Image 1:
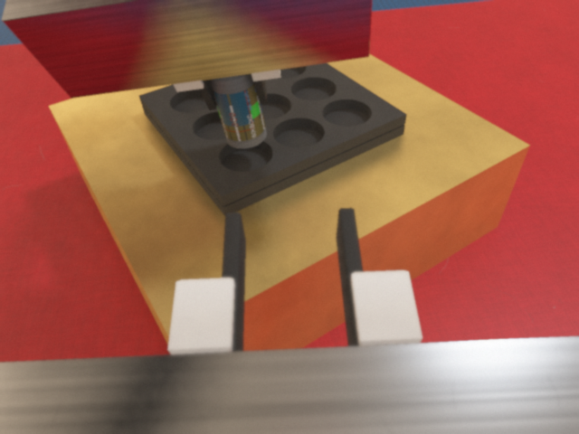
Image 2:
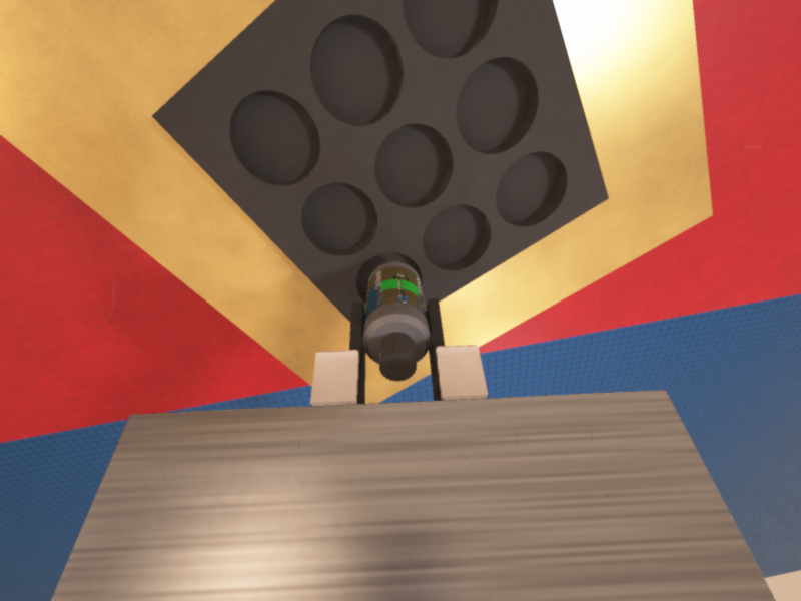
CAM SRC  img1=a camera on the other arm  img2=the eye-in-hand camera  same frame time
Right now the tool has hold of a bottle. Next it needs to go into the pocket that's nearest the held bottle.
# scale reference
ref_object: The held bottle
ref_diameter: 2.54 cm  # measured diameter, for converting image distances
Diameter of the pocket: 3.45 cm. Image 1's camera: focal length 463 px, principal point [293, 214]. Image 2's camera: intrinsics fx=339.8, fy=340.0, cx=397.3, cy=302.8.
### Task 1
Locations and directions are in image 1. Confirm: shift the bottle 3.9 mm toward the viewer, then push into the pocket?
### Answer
No. Tilt the bottle's rear end 5° to the right and 2° toward the viewer, pivoting on its leading end. Then make that move, and slide it straight in.
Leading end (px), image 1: [247, 138]
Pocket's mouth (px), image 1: [245, 154]
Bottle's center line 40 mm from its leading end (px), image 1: [233, 80]
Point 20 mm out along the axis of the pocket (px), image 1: [242, 127]
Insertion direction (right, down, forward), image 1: [0.04, 0.71, 0.71]
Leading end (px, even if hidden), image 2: [394, 284]
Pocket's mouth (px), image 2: [389, 283]
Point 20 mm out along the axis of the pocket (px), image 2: [393, 303]
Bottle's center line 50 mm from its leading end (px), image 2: [397, 348]
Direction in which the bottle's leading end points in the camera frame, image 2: [-0.03, -0.52, 0.86]
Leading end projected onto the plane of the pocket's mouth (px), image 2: [392, 275]
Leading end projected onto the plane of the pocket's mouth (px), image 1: [248, 150]

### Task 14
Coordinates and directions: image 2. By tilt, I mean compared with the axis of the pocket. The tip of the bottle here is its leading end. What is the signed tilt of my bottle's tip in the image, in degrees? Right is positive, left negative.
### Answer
5°

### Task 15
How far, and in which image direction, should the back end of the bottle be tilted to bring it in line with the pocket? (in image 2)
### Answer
5° to the right

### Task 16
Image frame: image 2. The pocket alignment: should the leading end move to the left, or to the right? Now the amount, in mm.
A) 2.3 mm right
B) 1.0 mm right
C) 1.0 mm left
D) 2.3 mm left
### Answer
D
